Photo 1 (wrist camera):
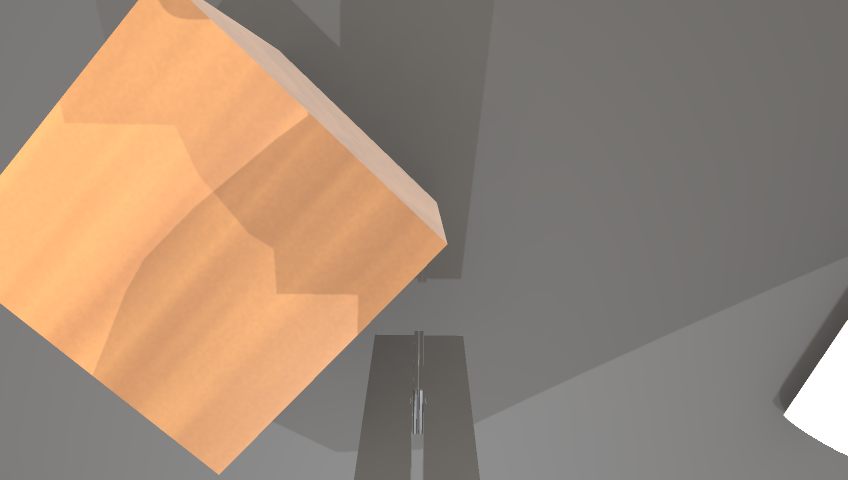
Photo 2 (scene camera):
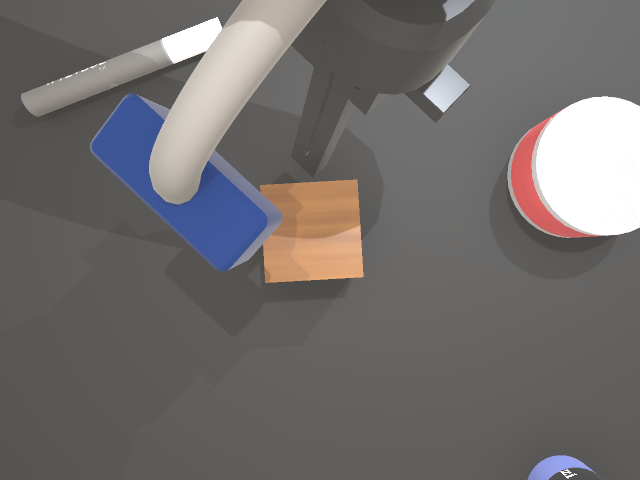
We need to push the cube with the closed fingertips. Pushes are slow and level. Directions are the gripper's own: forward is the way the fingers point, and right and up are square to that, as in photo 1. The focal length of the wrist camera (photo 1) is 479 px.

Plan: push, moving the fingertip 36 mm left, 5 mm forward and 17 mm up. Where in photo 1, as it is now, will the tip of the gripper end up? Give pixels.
[262, 276]

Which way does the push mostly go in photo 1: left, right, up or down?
left

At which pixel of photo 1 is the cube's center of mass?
[254, 221]

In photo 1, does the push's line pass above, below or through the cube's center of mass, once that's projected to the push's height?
Below it

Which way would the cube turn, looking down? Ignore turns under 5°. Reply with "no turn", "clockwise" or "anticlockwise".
clockwise
